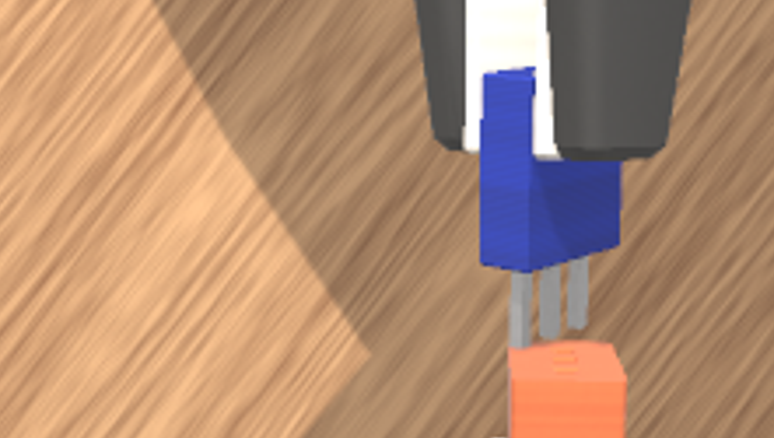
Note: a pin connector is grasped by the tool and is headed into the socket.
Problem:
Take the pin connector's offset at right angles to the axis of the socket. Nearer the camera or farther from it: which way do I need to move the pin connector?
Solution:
Nearer the camera.
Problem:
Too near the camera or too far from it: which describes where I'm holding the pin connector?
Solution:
Too far from it.
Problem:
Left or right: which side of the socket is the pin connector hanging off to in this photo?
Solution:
left
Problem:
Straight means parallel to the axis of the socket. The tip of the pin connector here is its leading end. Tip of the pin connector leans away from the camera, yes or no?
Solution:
Yes
